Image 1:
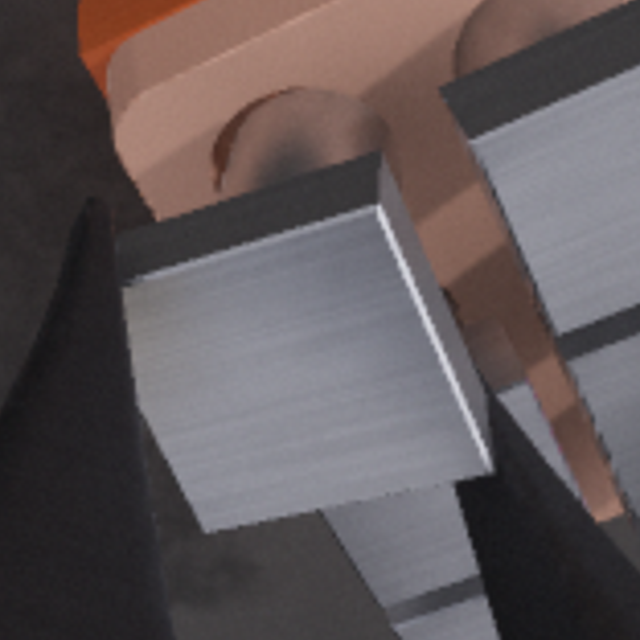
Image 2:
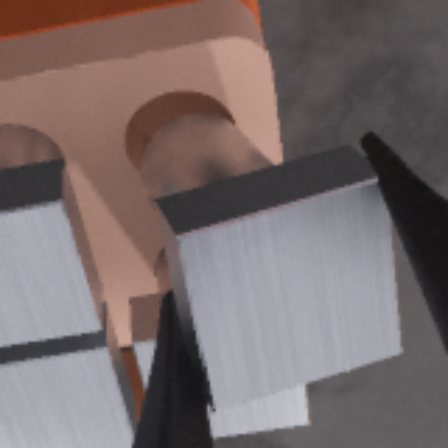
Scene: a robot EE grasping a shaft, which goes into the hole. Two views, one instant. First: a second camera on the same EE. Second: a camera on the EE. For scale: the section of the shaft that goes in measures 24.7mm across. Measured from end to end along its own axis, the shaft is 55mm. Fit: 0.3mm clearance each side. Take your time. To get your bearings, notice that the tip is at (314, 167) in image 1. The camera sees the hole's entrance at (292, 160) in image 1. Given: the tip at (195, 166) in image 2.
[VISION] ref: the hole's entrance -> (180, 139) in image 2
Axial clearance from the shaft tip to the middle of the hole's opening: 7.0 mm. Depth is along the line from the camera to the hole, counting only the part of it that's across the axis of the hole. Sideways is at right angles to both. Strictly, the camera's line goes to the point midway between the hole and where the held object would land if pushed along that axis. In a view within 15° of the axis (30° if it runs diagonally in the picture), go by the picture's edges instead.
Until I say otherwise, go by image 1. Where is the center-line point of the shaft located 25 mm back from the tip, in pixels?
(303, 249)

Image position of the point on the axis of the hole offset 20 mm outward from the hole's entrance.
(319, 236)

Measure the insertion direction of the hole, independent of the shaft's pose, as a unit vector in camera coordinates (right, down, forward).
[-0.01, -0.52, 0.85]

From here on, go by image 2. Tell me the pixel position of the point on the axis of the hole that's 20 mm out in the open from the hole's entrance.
(189, 194)

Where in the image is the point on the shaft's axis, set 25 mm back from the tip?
(233, 216)

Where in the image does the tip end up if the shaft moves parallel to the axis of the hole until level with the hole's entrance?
(192, 148)

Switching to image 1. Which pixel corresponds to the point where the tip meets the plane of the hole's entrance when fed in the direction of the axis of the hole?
(305, 142)

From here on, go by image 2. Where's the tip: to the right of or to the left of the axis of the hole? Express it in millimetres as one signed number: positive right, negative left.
+2

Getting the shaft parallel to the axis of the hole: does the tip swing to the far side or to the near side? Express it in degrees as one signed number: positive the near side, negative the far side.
+11

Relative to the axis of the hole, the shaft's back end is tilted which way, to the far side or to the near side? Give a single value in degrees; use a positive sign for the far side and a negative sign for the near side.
-11

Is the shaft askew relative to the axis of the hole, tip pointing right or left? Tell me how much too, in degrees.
left, 13°

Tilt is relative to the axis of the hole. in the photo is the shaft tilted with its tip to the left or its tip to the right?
left

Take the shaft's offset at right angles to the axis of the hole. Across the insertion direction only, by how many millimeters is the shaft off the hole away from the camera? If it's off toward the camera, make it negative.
+3 mm

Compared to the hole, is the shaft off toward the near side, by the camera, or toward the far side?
Toward the far side, 3 mm.
